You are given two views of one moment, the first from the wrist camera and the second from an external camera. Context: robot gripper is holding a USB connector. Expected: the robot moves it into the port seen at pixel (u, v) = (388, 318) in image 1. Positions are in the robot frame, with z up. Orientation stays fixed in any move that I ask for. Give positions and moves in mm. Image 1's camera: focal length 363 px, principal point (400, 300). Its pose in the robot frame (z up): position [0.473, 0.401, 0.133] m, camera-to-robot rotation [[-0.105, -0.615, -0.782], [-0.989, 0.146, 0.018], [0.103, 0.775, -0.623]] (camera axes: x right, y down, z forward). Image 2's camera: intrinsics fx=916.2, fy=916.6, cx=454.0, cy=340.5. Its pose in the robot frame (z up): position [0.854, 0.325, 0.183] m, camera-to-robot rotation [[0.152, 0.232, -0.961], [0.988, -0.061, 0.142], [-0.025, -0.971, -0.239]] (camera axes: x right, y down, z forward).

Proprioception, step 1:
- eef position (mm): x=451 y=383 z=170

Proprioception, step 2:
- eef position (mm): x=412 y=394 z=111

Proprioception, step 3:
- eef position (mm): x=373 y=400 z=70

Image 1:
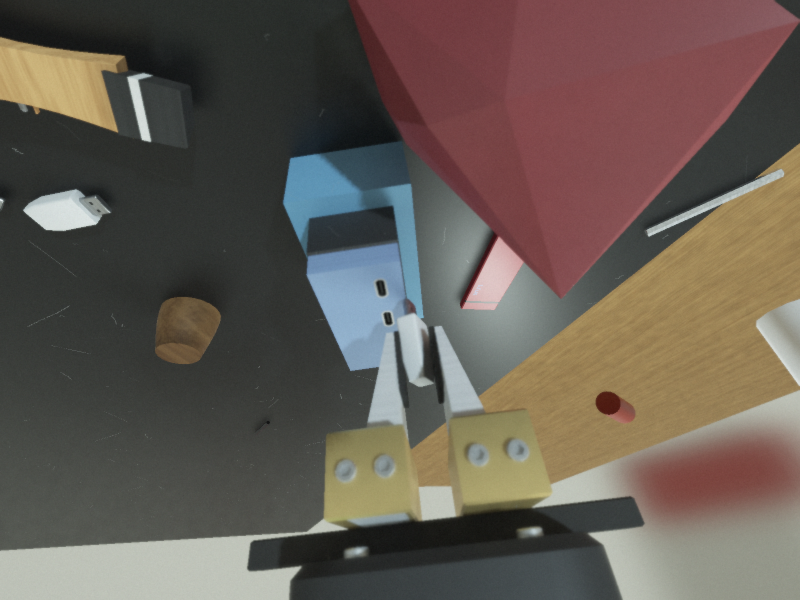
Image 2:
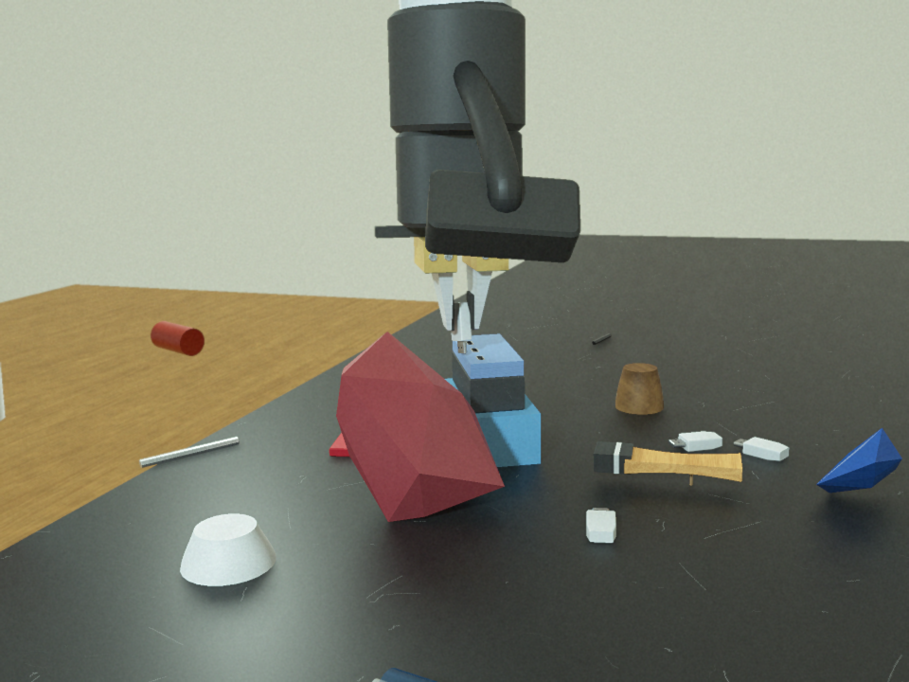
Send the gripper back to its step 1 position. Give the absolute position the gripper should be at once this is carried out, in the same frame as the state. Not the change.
x=451 y=383 z=170
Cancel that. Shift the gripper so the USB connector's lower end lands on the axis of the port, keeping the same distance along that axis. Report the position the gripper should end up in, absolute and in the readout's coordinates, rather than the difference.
x=365 y=408 z=70
